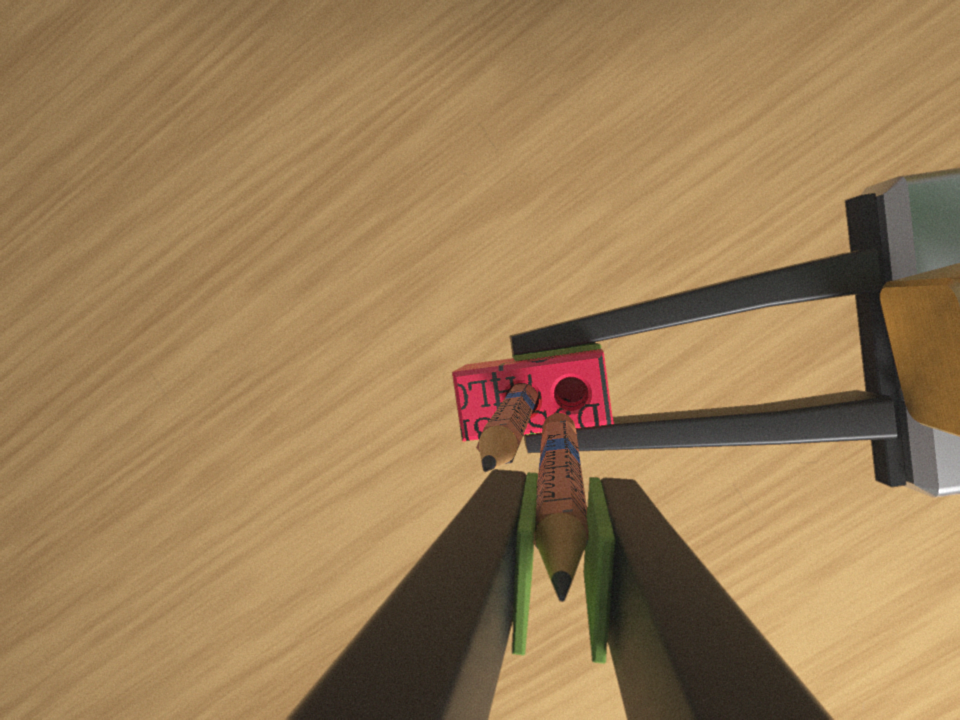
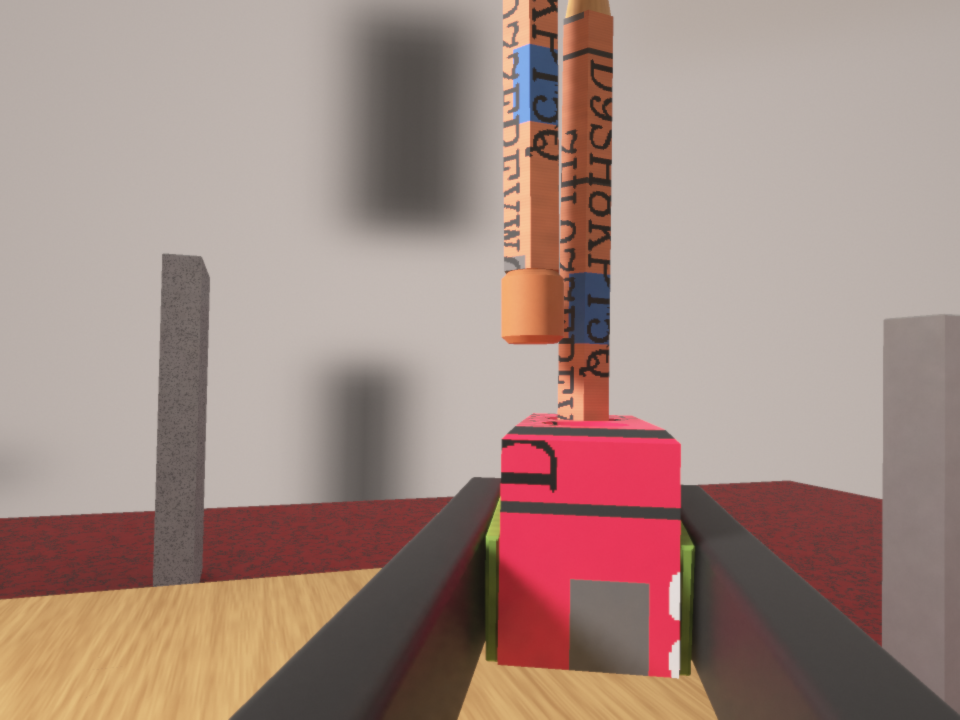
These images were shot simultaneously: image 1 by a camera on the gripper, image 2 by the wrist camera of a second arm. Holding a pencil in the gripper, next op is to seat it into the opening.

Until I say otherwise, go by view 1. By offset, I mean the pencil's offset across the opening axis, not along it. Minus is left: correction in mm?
3.5 mm

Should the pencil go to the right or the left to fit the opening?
It should go to the right.

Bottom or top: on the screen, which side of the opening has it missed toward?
bottom

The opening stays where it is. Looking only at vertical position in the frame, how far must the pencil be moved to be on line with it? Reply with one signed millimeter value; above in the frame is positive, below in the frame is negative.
+8.6 mm
